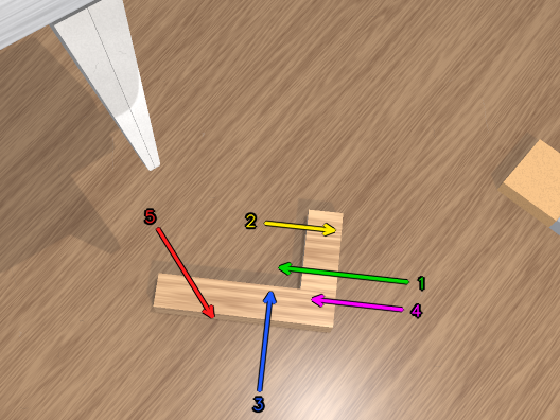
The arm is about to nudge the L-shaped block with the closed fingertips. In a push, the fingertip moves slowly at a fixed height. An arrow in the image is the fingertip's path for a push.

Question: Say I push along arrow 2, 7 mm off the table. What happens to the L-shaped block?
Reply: It slides, and turns clockwise by about 15° (seen from above).
